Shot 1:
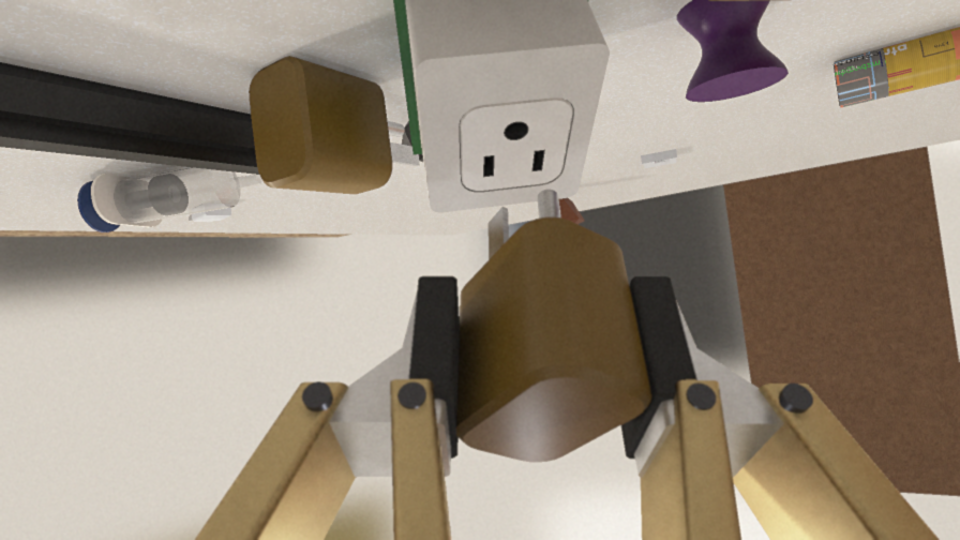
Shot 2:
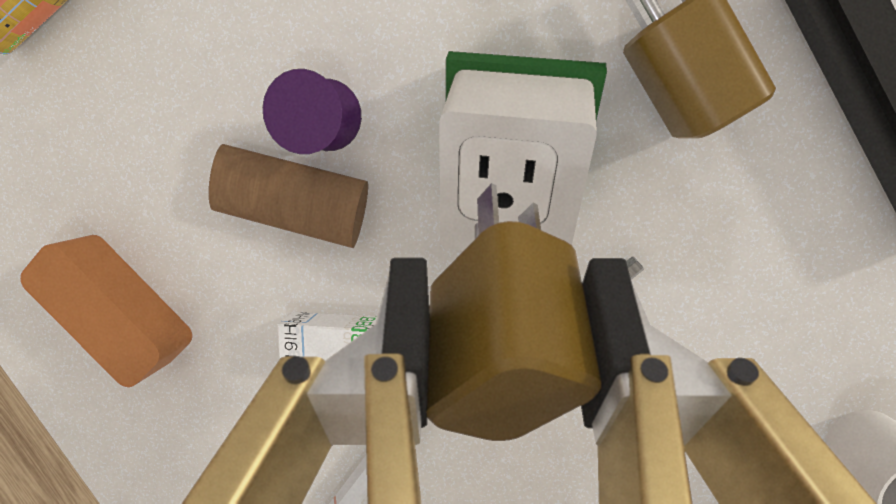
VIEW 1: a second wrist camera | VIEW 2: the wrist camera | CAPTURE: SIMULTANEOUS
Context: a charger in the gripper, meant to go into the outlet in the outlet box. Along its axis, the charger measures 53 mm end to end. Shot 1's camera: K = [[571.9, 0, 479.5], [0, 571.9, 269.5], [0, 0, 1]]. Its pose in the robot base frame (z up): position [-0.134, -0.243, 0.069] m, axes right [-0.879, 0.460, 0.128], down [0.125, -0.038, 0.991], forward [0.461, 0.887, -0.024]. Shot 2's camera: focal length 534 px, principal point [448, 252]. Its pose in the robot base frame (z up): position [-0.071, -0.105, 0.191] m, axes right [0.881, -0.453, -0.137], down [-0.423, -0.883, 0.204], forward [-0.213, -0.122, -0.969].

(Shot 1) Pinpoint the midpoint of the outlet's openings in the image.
[514, 149]
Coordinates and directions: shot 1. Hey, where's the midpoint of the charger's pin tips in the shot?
[532, 211]
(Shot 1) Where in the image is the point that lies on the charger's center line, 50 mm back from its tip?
[547, 409]
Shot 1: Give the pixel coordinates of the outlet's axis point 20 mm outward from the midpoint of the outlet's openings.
[531, 212]
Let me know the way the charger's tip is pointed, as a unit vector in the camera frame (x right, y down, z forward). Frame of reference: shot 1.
[0.01, -0.77, 0.64]
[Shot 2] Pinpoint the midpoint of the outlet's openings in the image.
[505, 184]
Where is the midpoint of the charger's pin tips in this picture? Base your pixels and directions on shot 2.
[495, 212]
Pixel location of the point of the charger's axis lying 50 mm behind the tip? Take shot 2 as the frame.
[508, 394]
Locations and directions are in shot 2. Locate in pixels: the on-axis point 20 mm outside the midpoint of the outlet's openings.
[498, 229]
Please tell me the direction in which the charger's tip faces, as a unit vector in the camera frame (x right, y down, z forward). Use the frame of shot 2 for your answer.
[0.01, -0.77, 0.64]
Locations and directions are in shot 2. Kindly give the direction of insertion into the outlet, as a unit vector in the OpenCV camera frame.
[0.16, -0.68, 0.72]
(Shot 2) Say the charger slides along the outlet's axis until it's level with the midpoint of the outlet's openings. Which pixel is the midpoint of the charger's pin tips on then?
[501, 174]
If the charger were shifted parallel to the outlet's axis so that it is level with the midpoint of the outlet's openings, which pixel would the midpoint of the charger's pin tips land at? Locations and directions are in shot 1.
[518, 157]
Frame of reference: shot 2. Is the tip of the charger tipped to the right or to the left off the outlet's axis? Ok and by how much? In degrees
Left, 9°
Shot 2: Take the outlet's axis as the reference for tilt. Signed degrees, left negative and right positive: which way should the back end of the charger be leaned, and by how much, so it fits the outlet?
-9°
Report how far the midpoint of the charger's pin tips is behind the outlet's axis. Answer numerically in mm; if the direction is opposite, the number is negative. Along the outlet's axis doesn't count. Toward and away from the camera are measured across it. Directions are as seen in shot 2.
-3
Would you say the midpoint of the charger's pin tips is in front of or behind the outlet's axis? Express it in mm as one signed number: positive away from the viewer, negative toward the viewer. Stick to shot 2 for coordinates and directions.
-3
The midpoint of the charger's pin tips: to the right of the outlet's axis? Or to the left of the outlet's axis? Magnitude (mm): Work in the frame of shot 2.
Left, 1 mm
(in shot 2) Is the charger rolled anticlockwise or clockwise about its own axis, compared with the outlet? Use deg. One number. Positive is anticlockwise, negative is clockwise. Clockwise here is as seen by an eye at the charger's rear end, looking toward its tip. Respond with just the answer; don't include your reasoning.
-31
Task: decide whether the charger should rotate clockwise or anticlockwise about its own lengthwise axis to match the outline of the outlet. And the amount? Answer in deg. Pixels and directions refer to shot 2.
Anticlockwise, 31°
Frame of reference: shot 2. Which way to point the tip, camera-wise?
Away from the camera.
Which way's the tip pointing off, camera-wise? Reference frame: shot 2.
Toward the camera.
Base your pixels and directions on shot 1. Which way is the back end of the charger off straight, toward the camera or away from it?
Toward the camera, by 9°.
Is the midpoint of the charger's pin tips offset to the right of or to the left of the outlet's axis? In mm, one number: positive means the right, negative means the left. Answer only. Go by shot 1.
0
